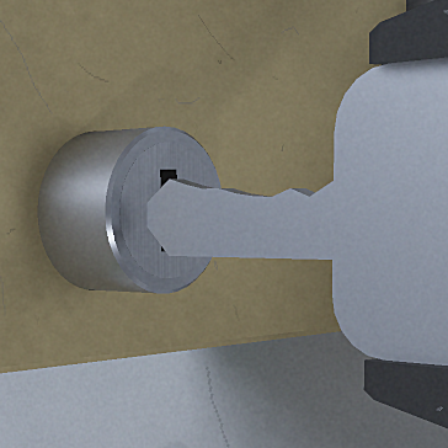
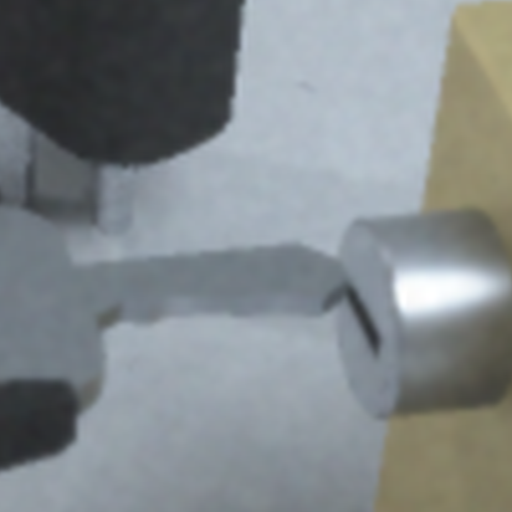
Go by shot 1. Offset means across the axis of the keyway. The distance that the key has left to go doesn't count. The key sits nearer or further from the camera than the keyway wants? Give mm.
Nearer, 4.4 mm.

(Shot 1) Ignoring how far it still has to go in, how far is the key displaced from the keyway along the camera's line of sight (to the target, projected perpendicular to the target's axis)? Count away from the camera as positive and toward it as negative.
-4.4 mm
